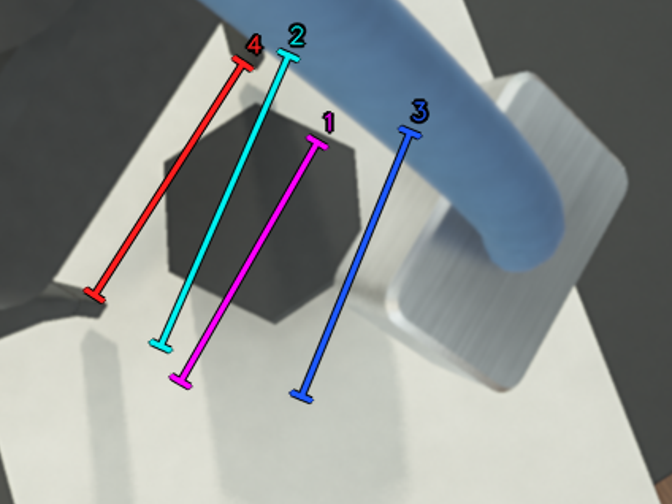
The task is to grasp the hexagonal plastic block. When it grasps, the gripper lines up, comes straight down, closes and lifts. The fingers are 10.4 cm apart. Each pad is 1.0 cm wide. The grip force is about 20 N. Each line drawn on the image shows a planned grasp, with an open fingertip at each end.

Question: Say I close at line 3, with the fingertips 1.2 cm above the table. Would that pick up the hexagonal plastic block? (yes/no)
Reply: no
